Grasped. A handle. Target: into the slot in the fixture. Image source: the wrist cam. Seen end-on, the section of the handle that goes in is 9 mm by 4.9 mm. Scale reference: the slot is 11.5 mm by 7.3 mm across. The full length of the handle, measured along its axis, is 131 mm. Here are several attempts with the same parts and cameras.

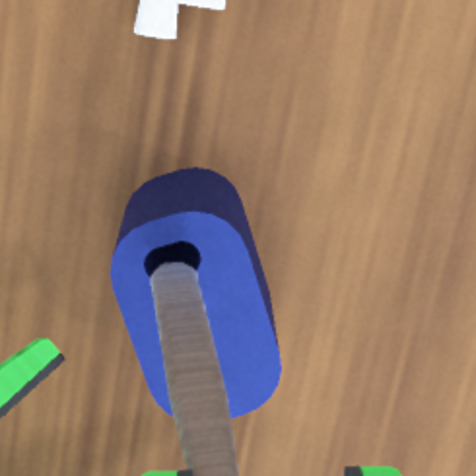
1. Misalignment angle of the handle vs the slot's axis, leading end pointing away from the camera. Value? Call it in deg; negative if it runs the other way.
-7
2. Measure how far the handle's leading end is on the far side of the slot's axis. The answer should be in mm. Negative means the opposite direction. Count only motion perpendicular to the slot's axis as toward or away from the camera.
0.0
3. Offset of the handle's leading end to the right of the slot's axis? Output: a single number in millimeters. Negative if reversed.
0.1
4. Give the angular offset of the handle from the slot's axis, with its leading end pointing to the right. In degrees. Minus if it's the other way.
-8
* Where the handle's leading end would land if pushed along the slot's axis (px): [172, 261]
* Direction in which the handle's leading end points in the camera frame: [-0.10, -0.47, 0.88]
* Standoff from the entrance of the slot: 4.7 mm

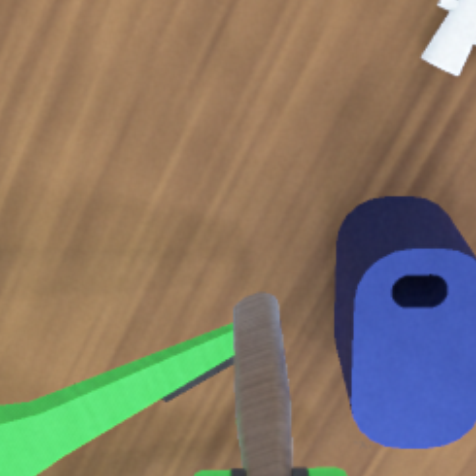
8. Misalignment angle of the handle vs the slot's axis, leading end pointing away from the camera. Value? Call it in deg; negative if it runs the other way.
0
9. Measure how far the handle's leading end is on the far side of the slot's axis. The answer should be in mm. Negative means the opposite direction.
-10.7
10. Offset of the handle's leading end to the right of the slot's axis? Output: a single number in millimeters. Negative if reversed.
-31.9
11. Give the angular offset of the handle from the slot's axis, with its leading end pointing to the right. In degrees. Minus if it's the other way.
0
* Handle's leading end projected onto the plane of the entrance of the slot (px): [253, 286]
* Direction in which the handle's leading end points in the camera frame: [0.03, -0.38, 0.92]
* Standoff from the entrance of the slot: 8.1 mm
